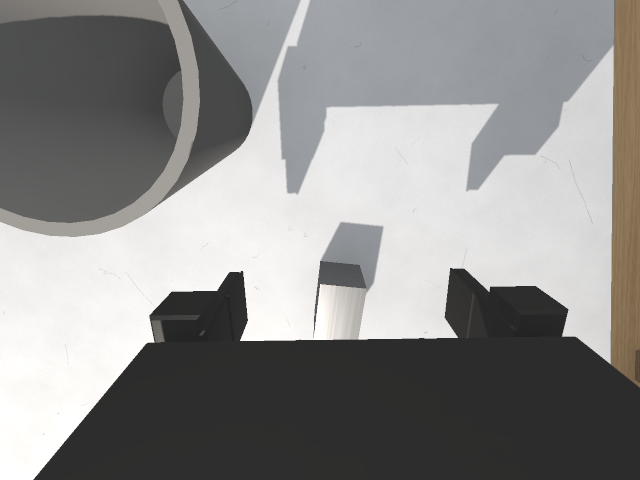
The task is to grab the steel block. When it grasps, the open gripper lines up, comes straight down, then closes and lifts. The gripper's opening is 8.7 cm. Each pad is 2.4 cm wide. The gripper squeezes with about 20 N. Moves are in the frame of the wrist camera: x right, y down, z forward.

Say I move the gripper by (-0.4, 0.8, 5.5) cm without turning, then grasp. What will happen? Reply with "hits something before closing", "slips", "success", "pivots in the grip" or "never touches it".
success

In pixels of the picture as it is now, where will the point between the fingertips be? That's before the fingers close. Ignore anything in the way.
(333, 292)

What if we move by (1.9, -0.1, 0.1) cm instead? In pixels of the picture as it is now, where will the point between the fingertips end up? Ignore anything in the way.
(389, 293)

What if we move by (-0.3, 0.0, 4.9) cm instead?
(333, 280)

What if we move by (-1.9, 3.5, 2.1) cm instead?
(305, 357)
